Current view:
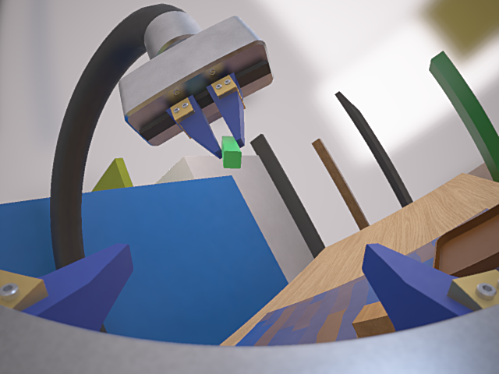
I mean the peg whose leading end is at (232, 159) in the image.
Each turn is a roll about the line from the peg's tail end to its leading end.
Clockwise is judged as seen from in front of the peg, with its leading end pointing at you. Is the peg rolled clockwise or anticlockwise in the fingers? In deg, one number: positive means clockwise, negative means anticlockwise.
+31.5
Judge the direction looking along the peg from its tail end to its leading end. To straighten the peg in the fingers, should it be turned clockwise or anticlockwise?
Clockwise
